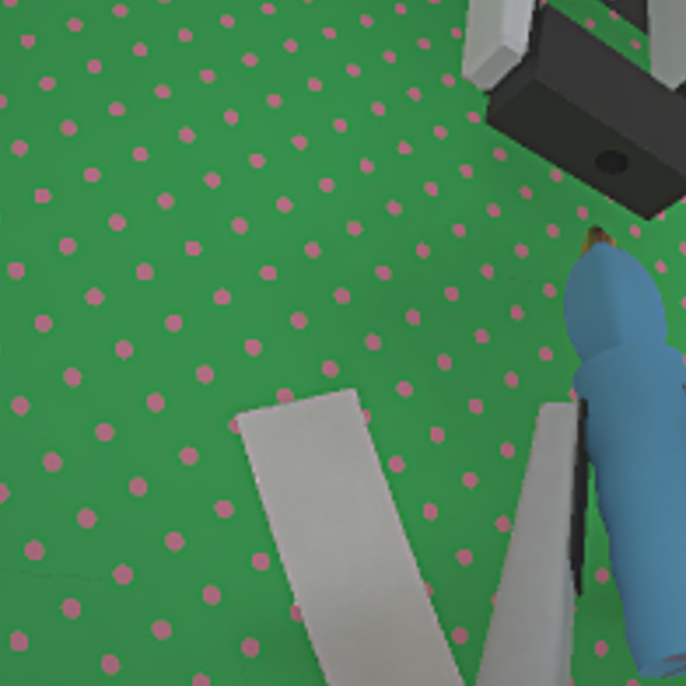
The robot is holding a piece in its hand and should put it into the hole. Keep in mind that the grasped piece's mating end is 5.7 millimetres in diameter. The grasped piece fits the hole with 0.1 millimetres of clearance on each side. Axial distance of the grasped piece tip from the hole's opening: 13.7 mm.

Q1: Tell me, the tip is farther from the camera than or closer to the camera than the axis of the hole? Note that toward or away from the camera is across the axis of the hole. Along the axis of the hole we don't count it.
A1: Farther

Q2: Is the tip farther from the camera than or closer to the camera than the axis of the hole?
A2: Farther

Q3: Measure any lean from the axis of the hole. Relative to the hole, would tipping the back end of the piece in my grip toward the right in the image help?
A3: No

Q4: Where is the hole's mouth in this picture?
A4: (611, 162)

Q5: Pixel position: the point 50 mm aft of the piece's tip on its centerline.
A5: (662, 512)

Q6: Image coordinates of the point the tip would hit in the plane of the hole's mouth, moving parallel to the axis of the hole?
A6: (598, 169)

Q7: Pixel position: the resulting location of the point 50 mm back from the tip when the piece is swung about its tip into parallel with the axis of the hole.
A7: (578, 520)
